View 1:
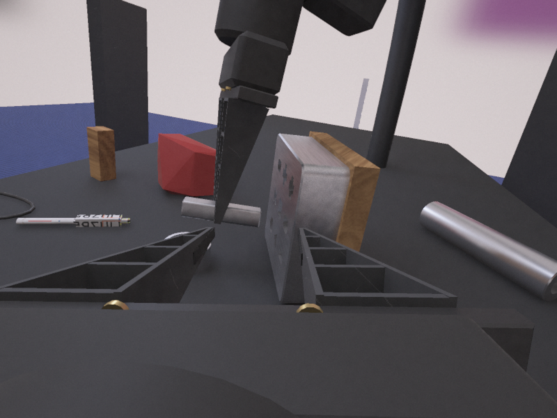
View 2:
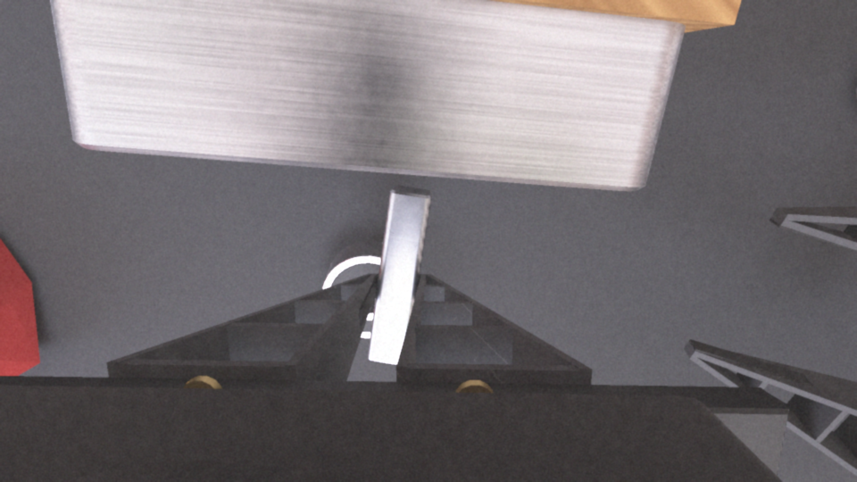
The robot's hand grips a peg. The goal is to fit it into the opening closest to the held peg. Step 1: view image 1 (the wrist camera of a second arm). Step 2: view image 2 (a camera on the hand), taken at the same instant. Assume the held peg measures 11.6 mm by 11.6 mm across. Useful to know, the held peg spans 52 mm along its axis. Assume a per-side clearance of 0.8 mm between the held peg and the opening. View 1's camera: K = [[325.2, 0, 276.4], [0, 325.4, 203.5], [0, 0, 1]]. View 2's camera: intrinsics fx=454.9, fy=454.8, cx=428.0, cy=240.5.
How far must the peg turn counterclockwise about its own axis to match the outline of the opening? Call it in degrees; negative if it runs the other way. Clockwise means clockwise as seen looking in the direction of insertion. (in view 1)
-6
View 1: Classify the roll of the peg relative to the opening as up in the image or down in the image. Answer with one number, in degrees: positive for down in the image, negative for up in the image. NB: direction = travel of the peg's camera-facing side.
-6
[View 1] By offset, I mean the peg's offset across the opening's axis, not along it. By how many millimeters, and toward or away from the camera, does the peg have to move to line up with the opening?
2.1 mm away from the camera.
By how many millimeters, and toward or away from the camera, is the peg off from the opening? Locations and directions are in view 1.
2.1 mm toward the camera.
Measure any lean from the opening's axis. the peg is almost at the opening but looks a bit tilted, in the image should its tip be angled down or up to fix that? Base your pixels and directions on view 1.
its tip should be angled up.
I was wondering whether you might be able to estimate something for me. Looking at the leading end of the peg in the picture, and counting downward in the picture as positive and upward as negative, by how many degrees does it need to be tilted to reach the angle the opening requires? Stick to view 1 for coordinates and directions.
-5°
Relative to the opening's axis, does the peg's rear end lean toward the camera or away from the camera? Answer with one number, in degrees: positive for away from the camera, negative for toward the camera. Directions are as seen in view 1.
+2
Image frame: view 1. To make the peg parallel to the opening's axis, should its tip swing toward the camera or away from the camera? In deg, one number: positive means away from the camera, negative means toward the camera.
+2
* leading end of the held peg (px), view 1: (259, 217)
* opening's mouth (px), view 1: (279, 208)
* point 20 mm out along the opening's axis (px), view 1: (251, 206)
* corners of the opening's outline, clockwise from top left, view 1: (279, 196), (282, 203), (280, 221), (277, 213)
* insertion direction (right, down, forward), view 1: [0.98, 0.07, 0.18]
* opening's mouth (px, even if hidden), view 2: (398, 140)
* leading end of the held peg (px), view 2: (411, 190)
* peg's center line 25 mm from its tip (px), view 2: (399, 273)
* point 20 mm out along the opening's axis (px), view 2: (393, 215)
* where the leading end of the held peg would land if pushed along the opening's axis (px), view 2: (416, 139)
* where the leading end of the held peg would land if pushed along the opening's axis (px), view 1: (279, 218)
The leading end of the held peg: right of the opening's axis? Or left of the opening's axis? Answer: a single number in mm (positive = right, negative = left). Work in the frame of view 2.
+4.6
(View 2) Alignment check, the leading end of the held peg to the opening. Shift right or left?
left
